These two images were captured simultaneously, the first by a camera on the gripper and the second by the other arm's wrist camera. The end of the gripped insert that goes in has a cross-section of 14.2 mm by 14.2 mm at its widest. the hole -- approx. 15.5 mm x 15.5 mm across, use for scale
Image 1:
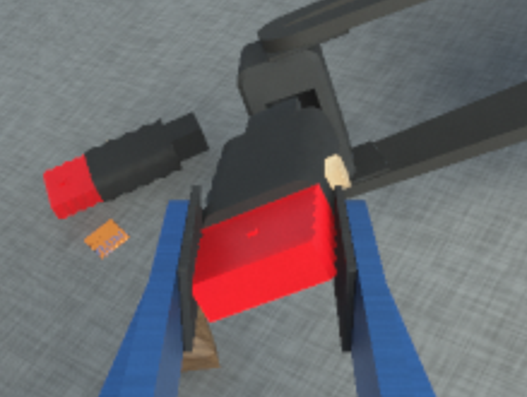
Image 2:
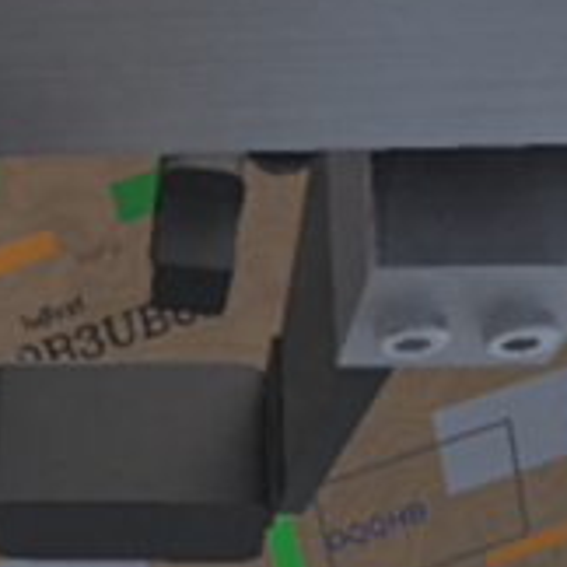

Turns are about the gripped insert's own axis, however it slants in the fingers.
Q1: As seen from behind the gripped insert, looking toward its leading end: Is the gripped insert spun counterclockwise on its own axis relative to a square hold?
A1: Yes
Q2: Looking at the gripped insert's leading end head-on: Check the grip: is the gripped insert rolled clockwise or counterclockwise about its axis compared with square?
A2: Clockwise
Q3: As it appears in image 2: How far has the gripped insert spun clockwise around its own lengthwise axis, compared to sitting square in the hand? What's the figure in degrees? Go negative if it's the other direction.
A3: 25
